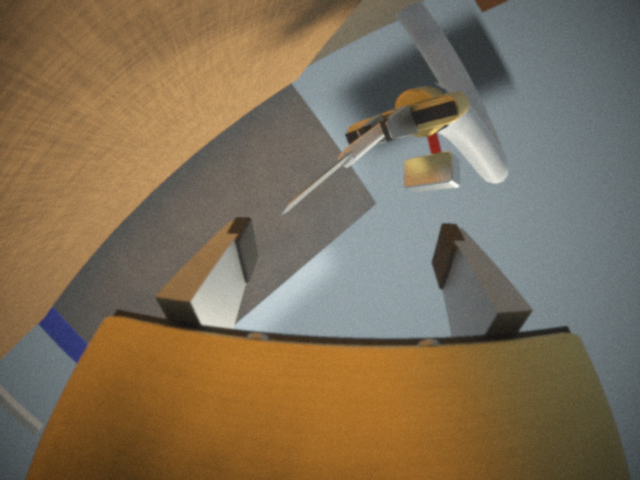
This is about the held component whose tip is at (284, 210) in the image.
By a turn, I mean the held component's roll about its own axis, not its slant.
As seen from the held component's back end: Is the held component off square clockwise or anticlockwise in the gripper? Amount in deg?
clockwise, 26°

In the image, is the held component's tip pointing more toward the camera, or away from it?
toward
